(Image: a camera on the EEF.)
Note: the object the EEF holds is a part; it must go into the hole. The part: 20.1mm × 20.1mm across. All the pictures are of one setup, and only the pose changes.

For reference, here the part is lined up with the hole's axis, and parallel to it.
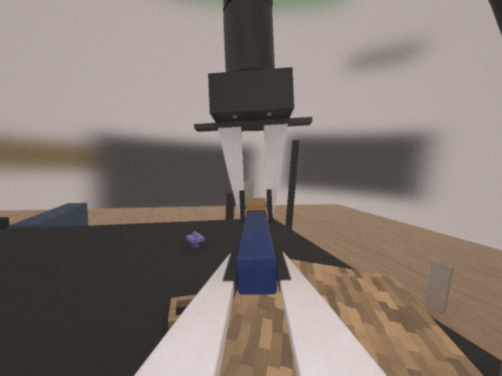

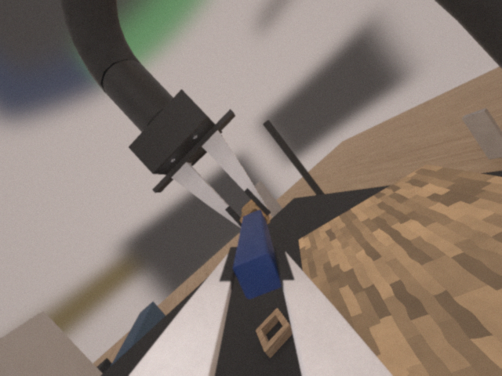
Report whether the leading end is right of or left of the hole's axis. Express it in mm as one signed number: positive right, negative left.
0
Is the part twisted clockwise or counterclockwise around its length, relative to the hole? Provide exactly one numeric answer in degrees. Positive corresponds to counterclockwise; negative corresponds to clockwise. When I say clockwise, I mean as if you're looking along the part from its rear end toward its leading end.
-21
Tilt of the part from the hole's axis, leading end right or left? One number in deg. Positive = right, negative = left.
-1
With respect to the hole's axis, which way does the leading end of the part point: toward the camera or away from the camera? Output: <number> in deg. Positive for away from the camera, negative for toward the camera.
0
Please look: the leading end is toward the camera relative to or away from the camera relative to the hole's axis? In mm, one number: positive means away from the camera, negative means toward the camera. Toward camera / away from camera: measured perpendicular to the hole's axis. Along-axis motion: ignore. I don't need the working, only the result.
-2
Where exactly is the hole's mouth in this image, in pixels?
x=255, y=221
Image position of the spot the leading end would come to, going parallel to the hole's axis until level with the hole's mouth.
x=255, y=219
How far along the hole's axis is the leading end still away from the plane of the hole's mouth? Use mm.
Unclear at this size: probably 0 to 18 mm. A closer look would settle it.

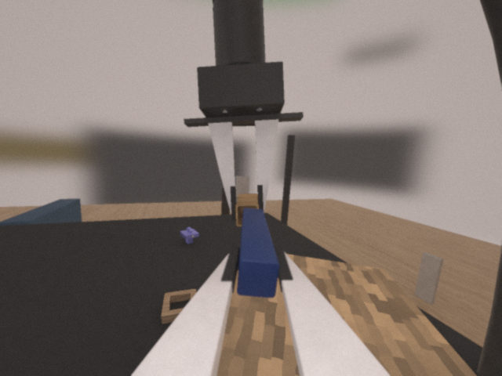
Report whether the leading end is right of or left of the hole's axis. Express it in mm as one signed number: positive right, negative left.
5
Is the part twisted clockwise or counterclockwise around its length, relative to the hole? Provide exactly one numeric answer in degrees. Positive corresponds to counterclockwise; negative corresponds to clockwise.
-9
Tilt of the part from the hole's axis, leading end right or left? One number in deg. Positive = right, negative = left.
-2
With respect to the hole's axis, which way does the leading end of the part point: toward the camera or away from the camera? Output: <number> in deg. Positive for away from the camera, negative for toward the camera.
-2
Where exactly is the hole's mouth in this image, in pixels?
x=247, y=215
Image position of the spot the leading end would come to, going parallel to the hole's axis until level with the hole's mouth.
x=252, y=215
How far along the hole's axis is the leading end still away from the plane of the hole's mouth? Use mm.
Unclear at this size: probably 0 to 17 mm. A closer look would settle it.

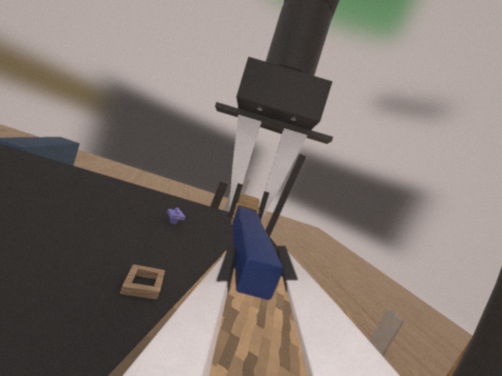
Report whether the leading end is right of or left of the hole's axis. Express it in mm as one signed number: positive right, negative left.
0
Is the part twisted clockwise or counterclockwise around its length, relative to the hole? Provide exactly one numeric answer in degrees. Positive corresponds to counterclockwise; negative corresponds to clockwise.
-3
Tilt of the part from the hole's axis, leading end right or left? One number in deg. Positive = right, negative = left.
-8
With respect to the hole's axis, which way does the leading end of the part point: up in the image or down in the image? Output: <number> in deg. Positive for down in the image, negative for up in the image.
-4
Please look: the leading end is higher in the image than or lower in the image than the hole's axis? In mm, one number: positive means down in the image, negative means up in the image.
0
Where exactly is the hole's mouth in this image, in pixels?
x=244, y=217
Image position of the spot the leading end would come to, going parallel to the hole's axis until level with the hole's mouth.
x=244, y=216
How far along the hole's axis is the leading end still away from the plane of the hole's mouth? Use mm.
Unclear from nearly end-on: probably 0 to 11 mm. A look from the side would help.

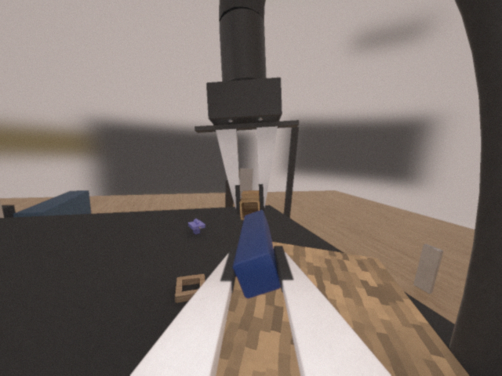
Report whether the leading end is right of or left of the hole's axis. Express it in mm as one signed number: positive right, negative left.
8
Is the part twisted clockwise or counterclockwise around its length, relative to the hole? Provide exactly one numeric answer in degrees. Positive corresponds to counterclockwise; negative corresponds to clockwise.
18
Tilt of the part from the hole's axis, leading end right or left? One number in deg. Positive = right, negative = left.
0
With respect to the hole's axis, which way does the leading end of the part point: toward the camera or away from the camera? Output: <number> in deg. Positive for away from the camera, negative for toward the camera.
4
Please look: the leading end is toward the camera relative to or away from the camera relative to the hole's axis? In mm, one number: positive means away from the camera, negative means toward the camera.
-1
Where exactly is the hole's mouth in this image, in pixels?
x=249, y=210
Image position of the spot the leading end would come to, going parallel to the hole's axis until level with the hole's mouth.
x=256, y=209
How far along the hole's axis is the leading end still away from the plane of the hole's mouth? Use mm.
Unclear at this size: probably 26 to 51 mm. A closer look would settle it.

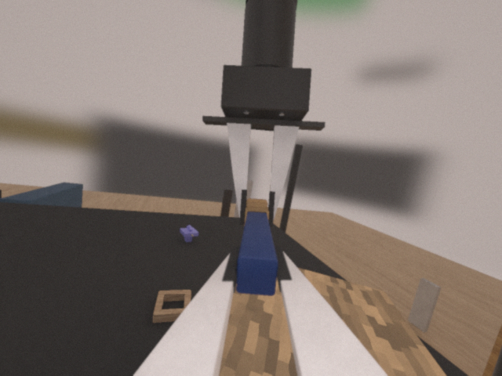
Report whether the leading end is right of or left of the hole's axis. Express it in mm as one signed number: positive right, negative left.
0
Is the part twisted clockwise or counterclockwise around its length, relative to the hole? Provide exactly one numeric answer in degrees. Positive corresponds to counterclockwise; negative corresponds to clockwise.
0
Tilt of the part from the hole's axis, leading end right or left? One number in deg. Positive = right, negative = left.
0
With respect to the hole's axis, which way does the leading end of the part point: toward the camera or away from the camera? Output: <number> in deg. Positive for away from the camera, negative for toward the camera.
0
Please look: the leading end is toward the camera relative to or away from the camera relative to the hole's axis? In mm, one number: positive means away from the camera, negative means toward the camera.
0
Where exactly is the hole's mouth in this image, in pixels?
x=256, y=221
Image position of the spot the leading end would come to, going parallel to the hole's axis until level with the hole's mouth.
x=256, y=221
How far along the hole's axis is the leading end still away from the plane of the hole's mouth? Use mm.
Unclear at this size: probably 0 to 9 mm. A closer look would settle it.

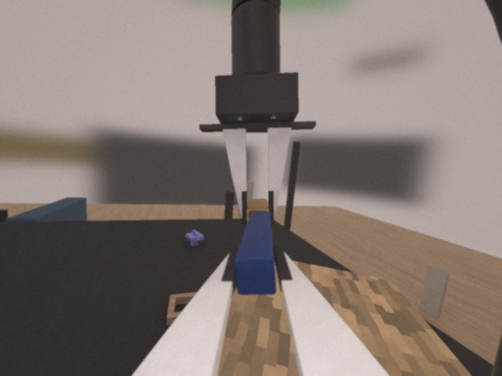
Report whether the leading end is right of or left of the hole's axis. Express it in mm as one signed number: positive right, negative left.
3
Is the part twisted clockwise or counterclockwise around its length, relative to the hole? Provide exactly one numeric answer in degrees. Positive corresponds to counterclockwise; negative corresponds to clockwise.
4
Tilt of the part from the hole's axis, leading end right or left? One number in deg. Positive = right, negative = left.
3
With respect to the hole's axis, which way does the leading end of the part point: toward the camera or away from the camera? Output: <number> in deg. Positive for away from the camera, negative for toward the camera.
0
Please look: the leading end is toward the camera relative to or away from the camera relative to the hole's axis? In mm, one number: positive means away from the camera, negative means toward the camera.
-2
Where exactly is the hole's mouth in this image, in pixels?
x=258, y=220
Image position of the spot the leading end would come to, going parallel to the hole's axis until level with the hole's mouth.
x=260, y=218
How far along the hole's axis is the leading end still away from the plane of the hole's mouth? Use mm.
Unclear at this size: probably 0 to 20 mm. A closer look would settle it.

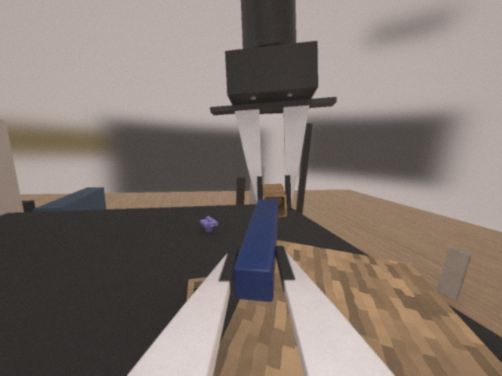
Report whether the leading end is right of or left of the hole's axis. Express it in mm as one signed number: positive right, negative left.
-7
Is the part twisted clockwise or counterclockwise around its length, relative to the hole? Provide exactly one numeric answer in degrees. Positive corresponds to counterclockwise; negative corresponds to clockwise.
0
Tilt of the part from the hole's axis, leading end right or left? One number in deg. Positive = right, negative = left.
5
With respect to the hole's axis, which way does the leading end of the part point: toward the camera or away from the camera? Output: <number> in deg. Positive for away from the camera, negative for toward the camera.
-6
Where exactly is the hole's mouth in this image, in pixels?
x=274, y=206
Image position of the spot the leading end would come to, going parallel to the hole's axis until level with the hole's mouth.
x=267, y=206
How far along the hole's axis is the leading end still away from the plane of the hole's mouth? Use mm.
Unclear at this size: probably 0 to 16 mm. A closer look would settle it.
